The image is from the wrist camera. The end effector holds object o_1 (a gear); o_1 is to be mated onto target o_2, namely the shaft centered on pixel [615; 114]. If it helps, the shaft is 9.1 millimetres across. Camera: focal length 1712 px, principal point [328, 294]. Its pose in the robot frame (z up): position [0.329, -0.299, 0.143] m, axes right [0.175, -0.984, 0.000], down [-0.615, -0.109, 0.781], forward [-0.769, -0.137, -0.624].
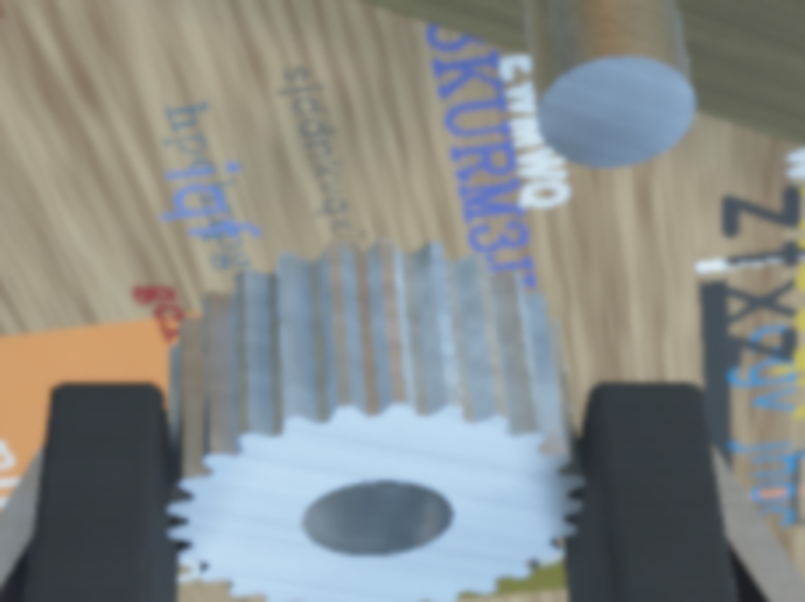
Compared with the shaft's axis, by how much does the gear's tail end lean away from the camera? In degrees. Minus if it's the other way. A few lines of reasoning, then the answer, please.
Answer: If it were straight, the gear would be seen about 54° from end-on
It's seen about 55° from end-on
Its tail end leans 55 - 54 = 1° away from the camera, so its leading end points toward the camera
Final answer: 1

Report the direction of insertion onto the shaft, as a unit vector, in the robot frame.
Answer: [0.00, 0.00, -1.00]

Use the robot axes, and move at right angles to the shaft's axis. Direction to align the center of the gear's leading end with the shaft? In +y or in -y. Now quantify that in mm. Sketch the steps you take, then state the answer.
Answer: Move right ≈ 16.5 mm, along [0.29, -0.96, 0.00]
Move away from the camera ≈ -21.0 mm, along [-0.96, -0.29, 0.00]
y: 16.5 × -0.96 + -21.0 × -0.29 = -9.8 mm
Final answer: 9.8 mm -y

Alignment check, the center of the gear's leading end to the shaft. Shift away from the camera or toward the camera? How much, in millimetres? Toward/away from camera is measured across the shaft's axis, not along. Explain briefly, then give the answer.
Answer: Leading end at [365, 362], shaft at [615, 114]
Gap along the axis ≈ 0.9 mm
Pushed straight on, it lands at [365, 351]
Its miss has a component of 216.5 px away from the camera
Scale that way ≈ 10.3 px/mm
Offset = 216.5 / 10.3 = 21.0 mm
Final answer: 21.0 mm toward

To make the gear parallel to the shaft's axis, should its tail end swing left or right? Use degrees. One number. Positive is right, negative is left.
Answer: -3

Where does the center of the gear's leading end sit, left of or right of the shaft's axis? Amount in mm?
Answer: 16.5 mm left

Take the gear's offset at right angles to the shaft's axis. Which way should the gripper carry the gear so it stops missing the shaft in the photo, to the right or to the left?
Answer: It should carry it to the right.

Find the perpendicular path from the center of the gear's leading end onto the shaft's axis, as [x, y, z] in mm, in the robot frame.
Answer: [24.9, -9.8, 0.0]

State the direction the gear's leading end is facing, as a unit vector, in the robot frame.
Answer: [0.02, 0.06, -1.00]

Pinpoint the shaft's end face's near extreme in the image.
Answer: [616, 57]

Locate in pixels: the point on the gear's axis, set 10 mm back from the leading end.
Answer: [375, 490]

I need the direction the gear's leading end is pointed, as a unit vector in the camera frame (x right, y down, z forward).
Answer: [-0.05, -0.80, 0.60]

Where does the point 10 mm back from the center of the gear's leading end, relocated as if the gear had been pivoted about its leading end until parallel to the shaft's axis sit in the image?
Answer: [367, 488]
